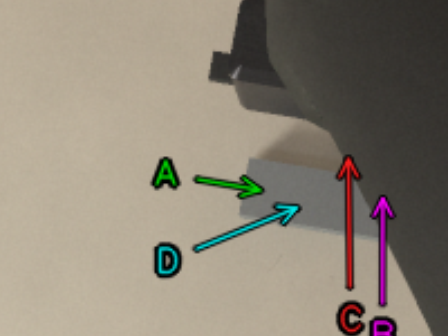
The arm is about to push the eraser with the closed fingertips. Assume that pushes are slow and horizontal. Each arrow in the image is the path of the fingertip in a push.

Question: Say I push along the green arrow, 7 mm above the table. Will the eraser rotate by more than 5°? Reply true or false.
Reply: false
